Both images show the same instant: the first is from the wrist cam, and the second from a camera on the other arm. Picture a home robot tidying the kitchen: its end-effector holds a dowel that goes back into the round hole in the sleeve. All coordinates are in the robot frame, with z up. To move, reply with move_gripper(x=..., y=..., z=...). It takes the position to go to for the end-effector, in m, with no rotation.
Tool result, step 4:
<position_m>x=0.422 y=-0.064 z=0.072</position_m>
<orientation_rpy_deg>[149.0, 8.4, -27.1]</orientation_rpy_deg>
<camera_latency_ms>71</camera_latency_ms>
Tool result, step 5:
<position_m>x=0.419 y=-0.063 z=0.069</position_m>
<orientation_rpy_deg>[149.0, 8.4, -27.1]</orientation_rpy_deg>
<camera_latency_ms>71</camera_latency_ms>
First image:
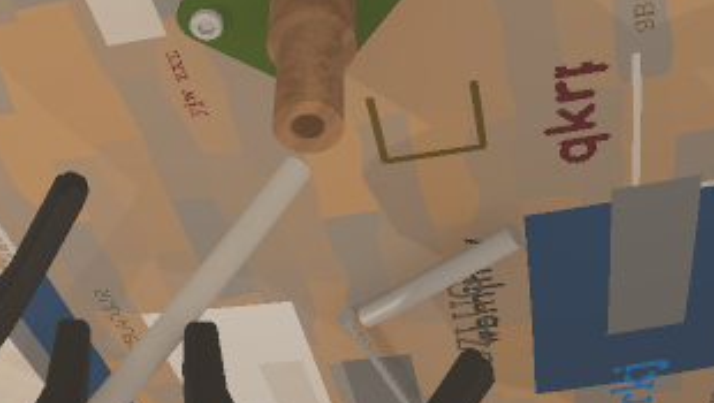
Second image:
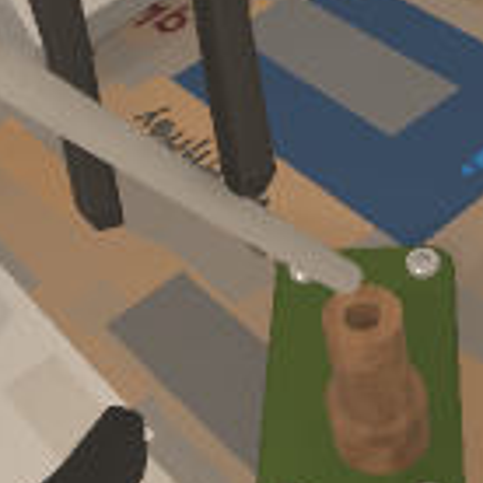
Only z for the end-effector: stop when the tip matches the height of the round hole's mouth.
move_gripper(x=0.419, y=-0.063, z=0.061)

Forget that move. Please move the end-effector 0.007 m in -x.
move_gripper(x=0.412, y=-0.063, z=0.069)

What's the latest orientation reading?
[149.0, 8.4, -27.1]
